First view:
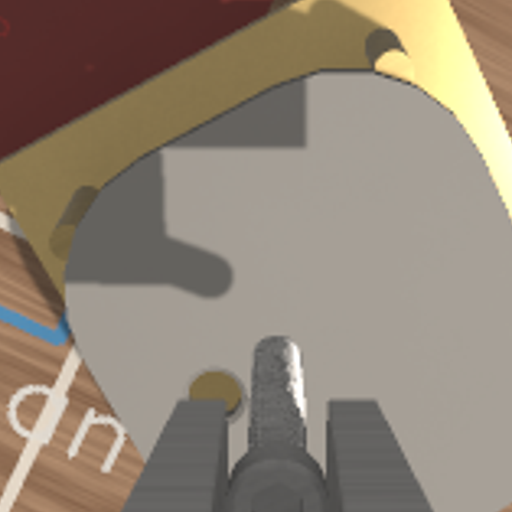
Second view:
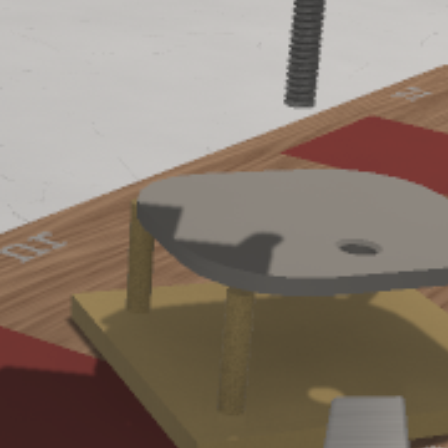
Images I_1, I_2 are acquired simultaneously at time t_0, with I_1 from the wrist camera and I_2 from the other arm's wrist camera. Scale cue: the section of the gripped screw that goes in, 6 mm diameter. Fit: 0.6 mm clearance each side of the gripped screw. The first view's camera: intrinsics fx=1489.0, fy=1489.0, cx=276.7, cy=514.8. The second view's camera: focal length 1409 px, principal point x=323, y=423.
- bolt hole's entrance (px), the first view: x=214, y=398
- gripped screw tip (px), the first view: x=277, y=358
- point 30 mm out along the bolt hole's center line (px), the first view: x=204, y=488
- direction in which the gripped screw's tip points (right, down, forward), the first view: [0.00, -0.42, 0.91]
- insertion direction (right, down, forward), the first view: [0.00, -0.42, 0.91]
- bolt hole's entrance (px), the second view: x=358, y=246
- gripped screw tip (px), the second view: x=299, y=104
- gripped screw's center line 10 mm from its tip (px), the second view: x=304, y=49
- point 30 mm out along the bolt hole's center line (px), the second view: x=379, y=84
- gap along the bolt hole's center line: 23 mm
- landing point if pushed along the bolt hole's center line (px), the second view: x=287, y=224
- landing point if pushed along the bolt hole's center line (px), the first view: x=277, y=301

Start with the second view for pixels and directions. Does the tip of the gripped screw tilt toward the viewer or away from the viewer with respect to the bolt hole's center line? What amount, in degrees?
0.0°

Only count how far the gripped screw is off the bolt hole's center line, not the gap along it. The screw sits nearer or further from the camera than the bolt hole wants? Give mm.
Further, 8 mm.

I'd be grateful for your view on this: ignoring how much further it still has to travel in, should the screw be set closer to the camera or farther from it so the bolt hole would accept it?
closer

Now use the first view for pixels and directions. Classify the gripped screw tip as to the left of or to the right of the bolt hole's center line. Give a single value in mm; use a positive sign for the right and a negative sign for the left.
8

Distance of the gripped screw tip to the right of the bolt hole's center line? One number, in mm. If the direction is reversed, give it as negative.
8
